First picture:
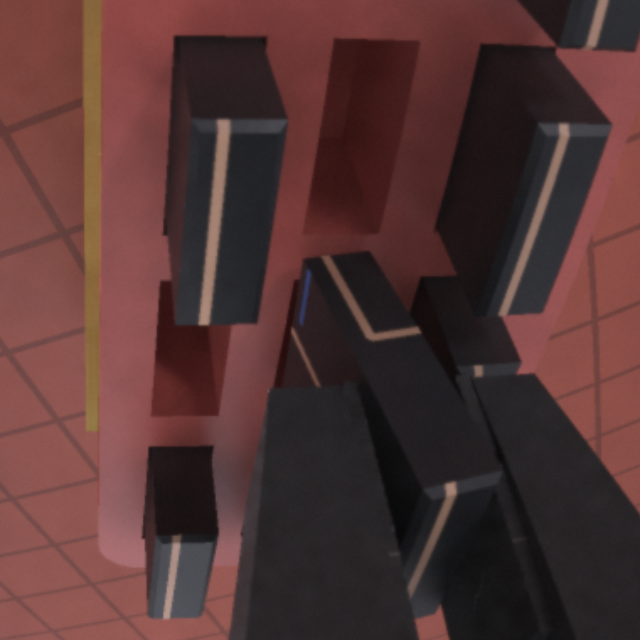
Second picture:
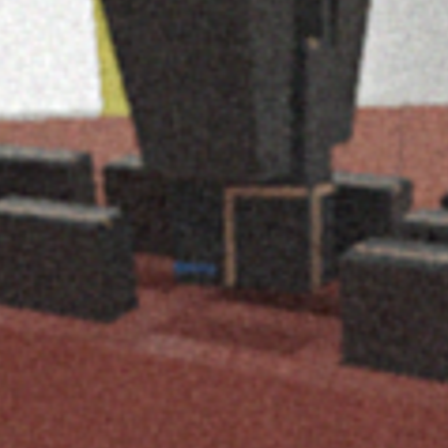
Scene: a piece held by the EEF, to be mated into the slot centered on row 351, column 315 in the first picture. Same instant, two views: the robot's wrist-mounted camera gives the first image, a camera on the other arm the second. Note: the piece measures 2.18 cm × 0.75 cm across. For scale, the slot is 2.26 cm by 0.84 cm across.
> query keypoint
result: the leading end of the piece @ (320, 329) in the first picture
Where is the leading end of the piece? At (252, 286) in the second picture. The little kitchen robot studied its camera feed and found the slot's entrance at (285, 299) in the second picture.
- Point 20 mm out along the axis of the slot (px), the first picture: (347, 491)
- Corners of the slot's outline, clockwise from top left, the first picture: (294, 279), (368, 277), (332, 411), (267, 414)
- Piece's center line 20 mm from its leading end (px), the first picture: (386, 462)
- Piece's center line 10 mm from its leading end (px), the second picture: (251, 214)
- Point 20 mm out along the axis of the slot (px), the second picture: (281, 156)
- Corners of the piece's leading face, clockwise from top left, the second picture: (181, 285), (204, 279), (326, 287), (305, 294)
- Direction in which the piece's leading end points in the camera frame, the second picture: [0.04, 0.95, 0.32]
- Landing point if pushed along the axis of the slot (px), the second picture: (252, 296)
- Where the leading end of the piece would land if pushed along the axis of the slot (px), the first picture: (317, 319)
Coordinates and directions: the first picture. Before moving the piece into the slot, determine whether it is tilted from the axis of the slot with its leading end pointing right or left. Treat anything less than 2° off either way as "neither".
Left
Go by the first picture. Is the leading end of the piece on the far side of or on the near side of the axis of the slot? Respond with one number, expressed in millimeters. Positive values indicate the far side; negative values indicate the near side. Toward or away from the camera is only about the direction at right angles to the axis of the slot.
-5.0
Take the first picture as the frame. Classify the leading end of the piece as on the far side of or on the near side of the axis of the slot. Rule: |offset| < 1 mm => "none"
Near side
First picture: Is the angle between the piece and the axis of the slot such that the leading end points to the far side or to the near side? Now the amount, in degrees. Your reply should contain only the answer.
Far side, 0.8°
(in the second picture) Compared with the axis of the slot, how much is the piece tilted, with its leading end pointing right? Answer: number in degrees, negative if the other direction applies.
-1.1
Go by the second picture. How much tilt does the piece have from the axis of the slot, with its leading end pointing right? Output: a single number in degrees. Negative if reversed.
-1.1
